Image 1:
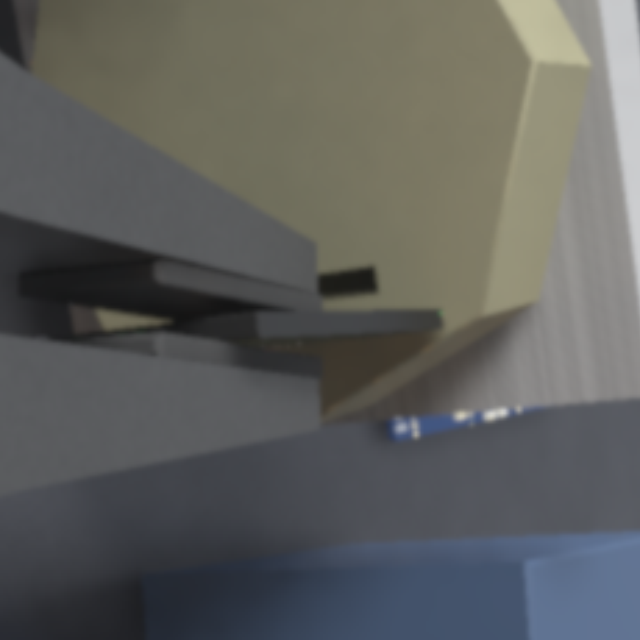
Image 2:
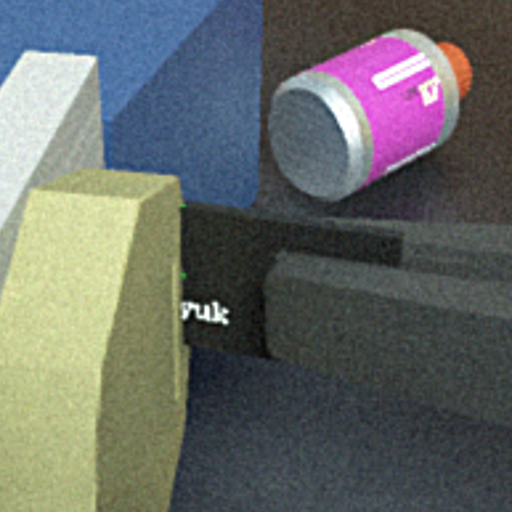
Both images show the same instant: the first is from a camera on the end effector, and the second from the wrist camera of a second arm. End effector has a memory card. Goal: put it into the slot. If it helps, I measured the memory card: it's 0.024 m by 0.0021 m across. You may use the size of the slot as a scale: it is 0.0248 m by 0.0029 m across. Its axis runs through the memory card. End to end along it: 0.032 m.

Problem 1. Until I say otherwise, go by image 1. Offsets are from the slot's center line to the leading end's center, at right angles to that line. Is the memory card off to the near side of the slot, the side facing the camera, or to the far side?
near

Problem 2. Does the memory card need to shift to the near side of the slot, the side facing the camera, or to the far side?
far

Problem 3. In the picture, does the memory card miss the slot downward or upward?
It misses downward in the picture.

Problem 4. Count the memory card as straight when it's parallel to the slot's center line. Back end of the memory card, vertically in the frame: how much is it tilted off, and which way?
6°, up

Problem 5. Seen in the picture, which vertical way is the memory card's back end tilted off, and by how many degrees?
Up, 6°
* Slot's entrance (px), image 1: x=276, y=293
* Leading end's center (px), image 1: x=341, y=330
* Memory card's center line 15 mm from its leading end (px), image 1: x=257, y=333
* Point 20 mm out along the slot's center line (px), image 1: x=157, y=316
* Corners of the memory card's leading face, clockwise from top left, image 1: x=244, y=330, x=442, y=308, x=444, y=329, x=246, y=350
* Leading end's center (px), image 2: x=183, y=274
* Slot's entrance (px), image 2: x=175, y=332
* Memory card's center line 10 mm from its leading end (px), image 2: x=247, y=284
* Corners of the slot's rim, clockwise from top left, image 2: x=176, y=257, x=179, y=391, x=175, y=402, x=171, y=268
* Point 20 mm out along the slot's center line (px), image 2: x=307, y=347
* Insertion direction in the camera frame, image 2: [-0.98, -0.13, 0.15]
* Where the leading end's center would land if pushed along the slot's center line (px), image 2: x=181, y=274
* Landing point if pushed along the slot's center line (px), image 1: x=342, y=329

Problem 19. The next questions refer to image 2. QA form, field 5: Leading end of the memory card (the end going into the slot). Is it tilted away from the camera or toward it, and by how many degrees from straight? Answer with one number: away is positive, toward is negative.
5°

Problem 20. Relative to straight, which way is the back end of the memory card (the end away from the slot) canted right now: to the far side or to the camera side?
Camera side
